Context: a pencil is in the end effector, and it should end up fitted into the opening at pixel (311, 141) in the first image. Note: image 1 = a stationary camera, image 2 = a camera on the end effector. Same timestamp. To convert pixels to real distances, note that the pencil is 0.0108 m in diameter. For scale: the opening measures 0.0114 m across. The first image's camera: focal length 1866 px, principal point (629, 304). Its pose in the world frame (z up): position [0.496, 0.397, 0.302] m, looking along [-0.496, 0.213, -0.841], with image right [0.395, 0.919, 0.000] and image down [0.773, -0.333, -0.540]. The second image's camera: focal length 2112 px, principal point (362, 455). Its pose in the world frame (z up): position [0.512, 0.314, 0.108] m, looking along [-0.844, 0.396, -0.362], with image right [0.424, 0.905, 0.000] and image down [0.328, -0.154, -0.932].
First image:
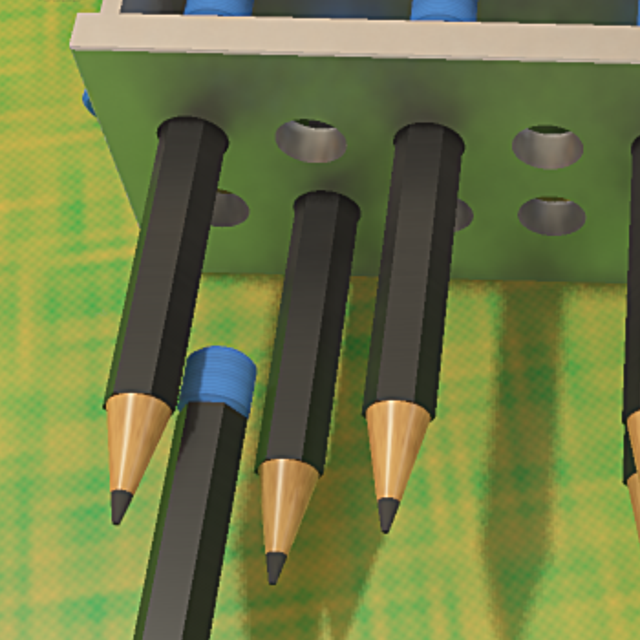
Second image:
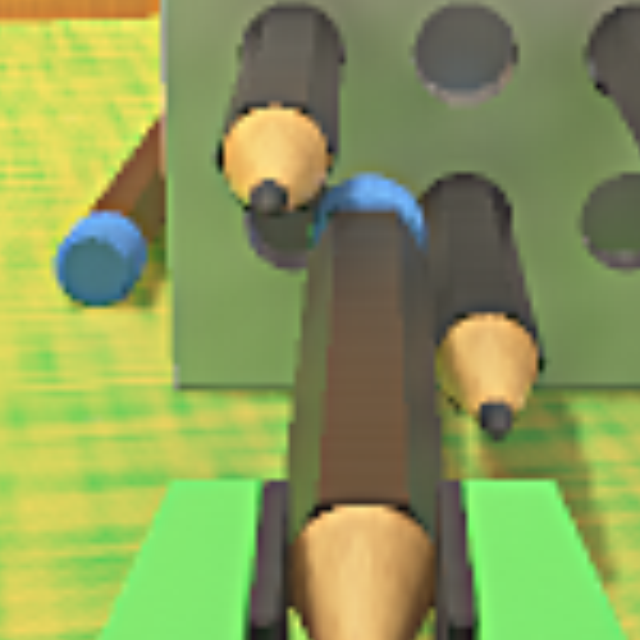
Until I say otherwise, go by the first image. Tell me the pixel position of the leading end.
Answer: (222, 360)
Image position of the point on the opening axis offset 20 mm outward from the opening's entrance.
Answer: (294, 244)
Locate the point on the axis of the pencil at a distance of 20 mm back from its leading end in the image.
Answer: (201, 476)
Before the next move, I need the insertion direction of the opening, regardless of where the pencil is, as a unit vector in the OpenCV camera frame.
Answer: [0.03, -0.84, 0.54]
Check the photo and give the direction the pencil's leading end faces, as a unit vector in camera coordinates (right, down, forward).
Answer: [0.04, -0.84, 0.55]
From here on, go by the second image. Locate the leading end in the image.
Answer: (368, 229)
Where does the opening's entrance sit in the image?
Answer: (465, 54)
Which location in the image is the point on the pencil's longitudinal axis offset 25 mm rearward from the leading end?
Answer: (366, 304)
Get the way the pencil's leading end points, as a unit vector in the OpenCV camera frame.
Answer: [0.01, -0.36, 0.93]
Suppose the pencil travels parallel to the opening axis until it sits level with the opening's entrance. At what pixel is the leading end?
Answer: (367, 146)
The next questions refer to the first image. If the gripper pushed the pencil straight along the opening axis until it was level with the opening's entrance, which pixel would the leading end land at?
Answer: (254, 178)
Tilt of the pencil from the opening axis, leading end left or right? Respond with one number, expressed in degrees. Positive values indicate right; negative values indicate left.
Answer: 0
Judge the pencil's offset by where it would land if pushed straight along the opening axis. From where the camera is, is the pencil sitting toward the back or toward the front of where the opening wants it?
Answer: back
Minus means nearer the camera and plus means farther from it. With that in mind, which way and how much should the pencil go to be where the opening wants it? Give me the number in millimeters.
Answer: -13 mm
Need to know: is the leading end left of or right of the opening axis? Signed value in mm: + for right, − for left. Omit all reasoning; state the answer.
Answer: -8
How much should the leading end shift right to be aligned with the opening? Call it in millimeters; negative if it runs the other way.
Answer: 8
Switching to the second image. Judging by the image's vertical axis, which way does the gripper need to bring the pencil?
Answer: Up
